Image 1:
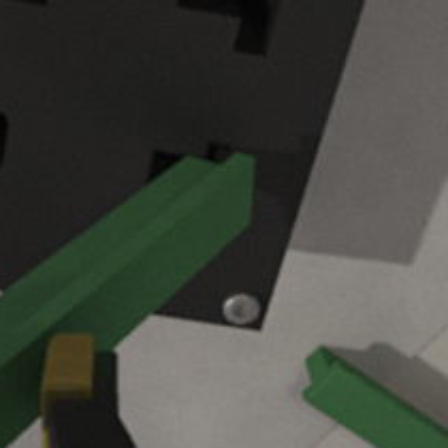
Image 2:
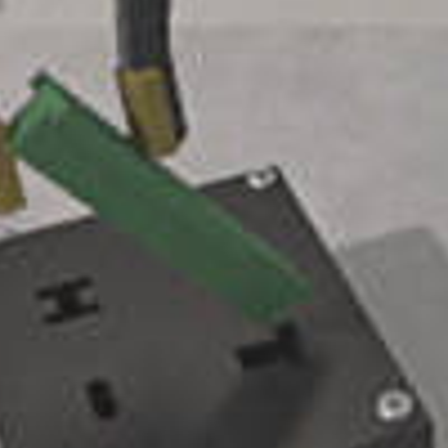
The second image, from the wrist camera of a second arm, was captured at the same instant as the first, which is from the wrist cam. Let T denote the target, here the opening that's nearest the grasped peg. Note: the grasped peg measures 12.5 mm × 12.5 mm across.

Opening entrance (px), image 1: (187, 174)
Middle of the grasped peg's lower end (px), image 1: (220, 180)
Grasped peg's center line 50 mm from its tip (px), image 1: (29, 335)
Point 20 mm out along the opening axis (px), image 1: (194, 229)
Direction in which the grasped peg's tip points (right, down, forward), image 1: [0.58, -0.43, 0.69]
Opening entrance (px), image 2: (271, 349)
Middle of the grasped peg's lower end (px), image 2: (282, 300)
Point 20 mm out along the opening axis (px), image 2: (262, 273)
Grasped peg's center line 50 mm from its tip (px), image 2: (126, 187)
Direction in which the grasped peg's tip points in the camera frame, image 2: [0.46, 0.41, 0.79]
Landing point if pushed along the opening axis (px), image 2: (285, 331)
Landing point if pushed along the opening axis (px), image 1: (215, 158)

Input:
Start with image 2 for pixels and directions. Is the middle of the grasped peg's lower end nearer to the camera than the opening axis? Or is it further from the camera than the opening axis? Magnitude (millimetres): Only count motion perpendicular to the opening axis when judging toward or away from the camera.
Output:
Further, 5 mm

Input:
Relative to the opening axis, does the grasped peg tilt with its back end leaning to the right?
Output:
No

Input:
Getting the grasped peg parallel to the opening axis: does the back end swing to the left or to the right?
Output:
Right

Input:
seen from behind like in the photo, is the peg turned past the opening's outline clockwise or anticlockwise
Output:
anticlockwise

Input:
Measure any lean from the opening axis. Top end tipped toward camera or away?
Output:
toward

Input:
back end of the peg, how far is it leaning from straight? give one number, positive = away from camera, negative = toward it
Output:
-18°
